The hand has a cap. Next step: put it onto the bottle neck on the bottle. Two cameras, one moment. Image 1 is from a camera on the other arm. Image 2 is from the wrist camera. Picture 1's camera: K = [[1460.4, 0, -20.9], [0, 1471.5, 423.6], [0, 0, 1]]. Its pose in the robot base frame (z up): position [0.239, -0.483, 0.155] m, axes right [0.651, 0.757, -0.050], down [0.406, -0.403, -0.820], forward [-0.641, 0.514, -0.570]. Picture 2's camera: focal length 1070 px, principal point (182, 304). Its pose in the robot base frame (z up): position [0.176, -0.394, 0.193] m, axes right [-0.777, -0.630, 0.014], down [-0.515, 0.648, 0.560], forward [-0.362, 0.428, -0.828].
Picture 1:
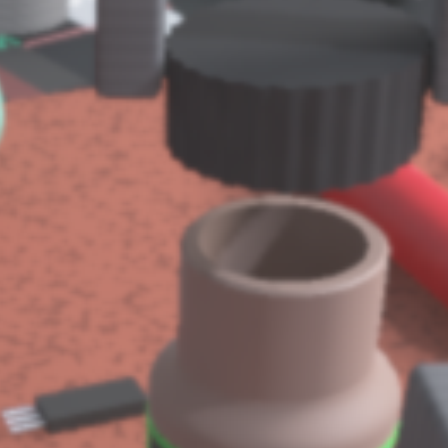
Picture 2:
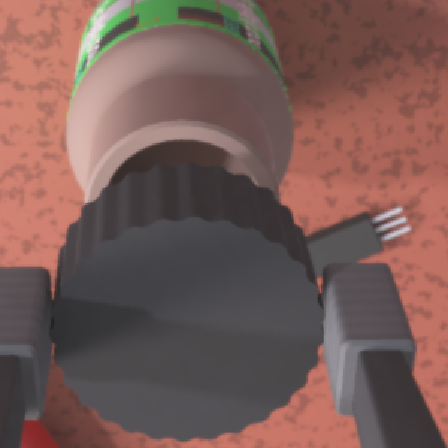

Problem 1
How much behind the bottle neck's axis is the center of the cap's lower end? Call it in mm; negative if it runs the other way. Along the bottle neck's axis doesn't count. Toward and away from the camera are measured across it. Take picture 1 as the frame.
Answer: +1.4
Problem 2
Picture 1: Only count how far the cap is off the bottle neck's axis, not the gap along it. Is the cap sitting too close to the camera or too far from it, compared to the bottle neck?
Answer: Too far
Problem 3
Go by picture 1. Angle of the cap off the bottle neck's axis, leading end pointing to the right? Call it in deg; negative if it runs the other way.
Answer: +1
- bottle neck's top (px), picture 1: (283, 241)
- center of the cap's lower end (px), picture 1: (290, 137)
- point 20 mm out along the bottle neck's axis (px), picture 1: (293, 103)
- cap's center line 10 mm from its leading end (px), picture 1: (294, 65)
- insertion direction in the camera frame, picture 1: [0.05, 0.82, 0.57]
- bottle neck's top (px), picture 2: (182, 213)
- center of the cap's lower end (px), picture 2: (184, 276)
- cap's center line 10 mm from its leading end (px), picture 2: (186, 319)
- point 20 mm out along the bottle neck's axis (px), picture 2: (184, 290)
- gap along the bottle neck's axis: 14.6 mm
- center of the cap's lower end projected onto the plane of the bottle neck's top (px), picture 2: (182, 222)
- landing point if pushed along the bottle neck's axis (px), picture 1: (283, 236)
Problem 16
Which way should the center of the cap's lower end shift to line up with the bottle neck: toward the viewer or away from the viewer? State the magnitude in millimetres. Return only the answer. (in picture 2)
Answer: toward, 1.4 mm
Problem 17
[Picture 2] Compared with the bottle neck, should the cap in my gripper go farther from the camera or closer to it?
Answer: It should go closer to the camera.
